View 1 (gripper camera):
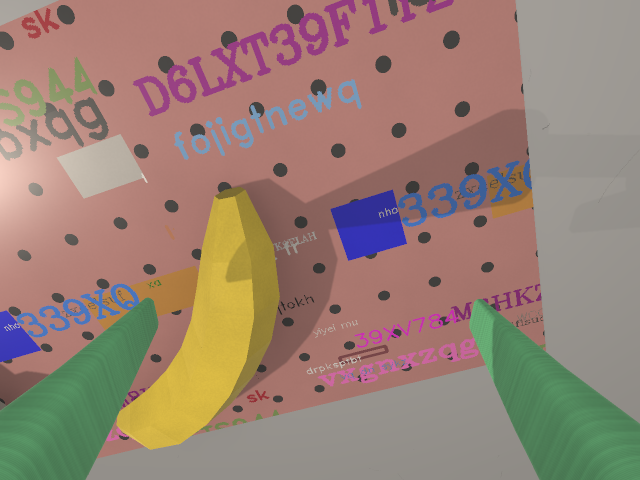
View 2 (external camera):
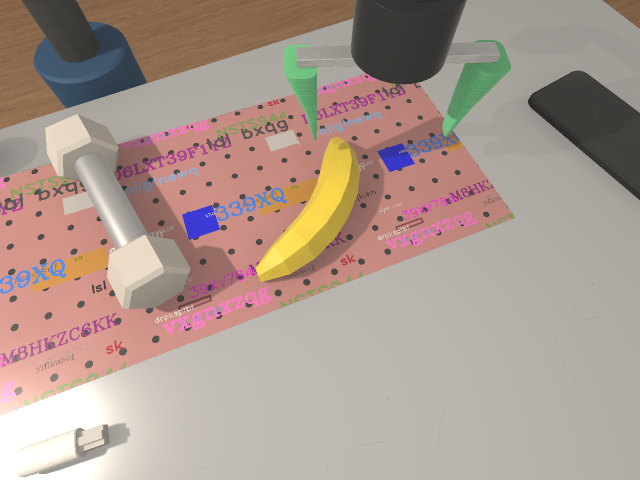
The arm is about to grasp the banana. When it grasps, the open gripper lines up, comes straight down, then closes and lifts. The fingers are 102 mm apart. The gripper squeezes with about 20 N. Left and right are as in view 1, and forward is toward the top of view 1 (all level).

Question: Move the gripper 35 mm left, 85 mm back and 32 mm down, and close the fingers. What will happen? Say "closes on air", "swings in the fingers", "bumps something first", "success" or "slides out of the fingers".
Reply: bumps something first
